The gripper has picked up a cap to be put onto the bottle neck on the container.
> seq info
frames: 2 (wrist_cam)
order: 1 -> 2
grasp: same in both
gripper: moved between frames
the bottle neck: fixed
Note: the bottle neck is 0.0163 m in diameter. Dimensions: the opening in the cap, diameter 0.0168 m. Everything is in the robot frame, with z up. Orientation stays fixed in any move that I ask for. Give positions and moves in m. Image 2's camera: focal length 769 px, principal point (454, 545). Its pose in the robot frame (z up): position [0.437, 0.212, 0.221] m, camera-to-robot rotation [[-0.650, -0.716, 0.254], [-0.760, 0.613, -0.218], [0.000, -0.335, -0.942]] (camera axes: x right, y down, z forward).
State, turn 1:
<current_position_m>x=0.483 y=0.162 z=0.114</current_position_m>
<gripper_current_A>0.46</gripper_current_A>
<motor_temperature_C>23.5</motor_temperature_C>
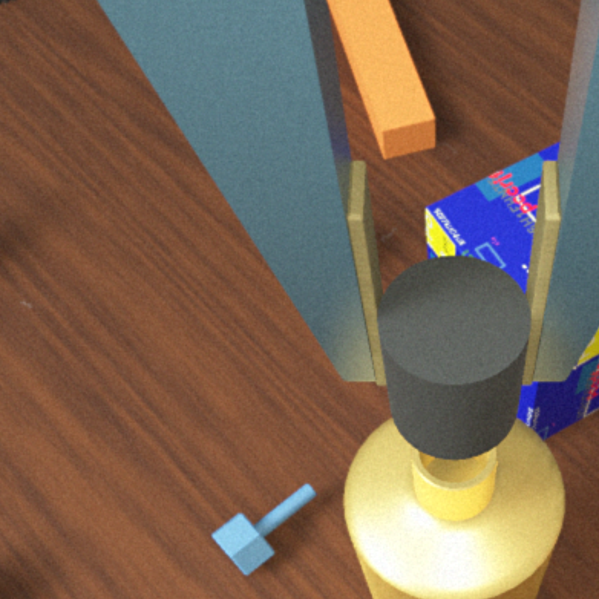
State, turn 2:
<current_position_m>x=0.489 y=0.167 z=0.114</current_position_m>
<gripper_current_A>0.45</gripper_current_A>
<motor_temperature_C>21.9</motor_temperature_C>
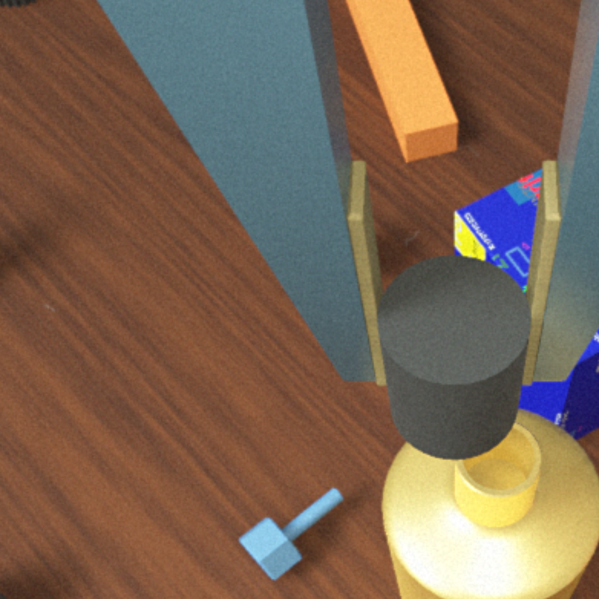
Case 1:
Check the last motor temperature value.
21.9 C
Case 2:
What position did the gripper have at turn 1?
x=0.483 y=0.162 z=0.114
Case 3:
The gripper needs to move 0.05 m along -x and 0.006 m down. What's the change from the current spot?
x=-0.050 y=0.000 z=-0.006
